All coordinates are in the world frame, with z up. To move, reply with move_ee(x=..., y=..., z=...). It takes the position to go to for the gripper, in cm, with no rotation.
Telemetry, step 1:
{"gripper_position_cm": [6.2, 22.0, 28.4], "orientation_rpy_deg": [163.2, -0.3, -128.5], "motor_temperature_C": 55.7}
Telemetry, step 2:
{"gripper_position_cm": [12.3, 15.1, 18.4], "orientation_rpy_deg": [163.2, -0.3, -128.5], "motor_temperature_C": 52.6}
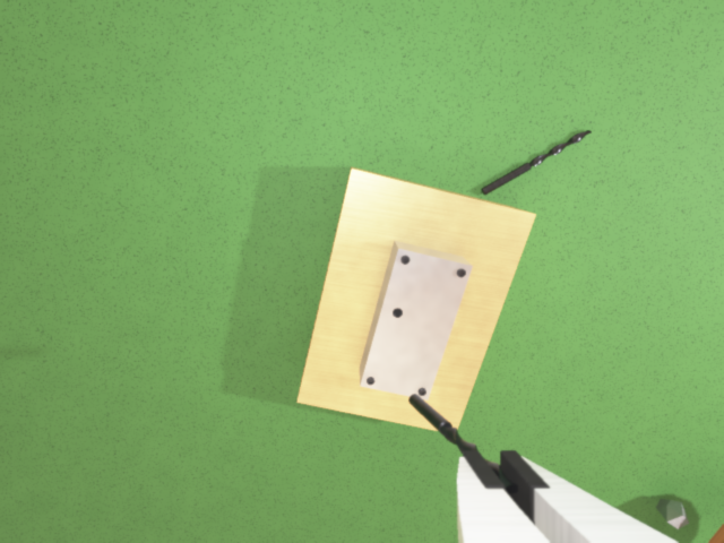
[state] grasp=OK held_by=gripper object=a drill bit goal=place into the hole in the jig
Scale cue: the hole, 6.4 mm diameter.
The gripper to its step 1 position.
move_ee(x=6.2, y=22.0, z=28.4)
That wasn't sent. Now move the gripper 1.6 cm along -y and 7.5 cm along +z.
move_ee(x=12.3, y=13.5, z=25.9)
